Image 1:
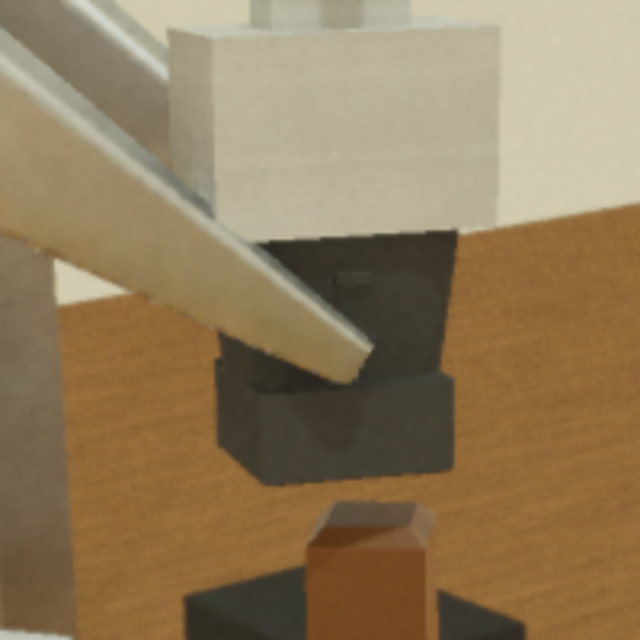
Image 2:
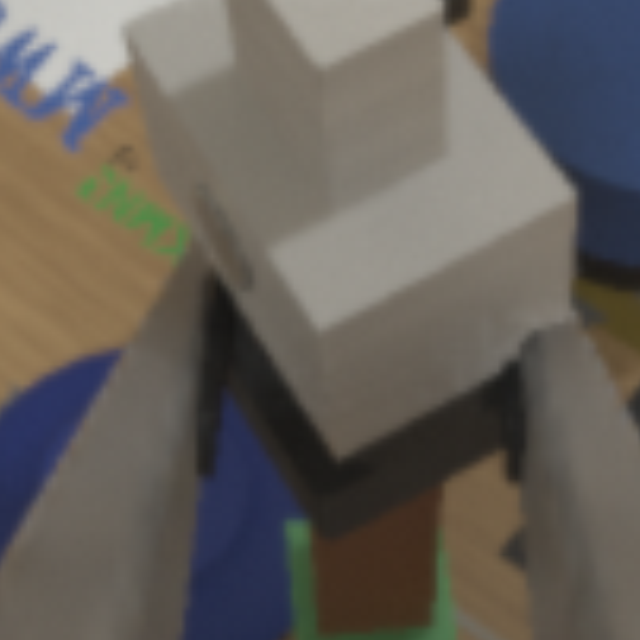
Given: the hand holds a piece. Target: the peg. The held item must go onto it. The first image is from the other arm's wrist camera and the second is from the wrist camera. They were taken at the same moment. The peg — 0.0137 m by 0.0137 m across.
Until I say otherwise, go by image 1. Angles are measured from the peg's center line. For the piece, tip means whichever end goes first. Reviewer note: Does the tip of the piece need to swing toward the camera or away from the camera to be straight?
The tip needs to swing 2.2° away from the camera.
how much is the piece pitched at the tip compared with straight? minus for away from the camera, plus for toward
+2.2°
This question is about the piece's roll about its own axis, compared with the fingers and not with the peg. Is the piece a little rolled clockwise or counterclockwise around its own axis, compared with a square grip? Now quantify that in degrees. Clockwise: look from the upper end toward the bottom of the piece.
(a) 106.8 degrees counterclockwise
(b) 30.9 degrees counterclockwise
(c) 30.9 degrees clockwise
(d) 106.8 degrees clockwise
b
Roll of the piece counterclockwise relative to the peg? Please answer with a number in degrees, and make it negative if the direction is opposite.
24.2
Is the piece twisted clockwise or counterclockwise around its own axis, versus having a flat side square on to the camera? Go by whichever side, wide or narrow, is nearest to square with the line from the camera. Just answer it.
counterclockwise
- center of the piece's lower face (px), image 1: [332, 457]
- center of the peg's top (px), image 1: [371, 513]
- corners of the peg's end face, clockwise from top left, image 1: [335, 501], [418, 502], [409, 527], [324, 525]
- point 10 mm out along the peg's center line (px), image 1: [370, 430]
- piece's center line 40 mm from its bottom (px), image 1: [330, 103]
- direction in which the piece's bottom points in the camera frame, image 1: [0.03, 0.95, 0.31]
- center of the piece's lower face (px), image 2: [370, 397]
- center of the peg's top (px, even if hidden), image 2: [367, 386]
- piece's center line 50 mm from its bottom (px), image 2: [338, 94]
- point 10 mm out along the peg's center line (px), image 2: [366, 339]
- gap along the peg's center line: 6.7 mm
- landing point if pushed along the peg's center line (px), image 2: [370, 427]
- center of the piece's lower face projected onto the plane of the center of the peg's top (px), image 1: [333, 512]
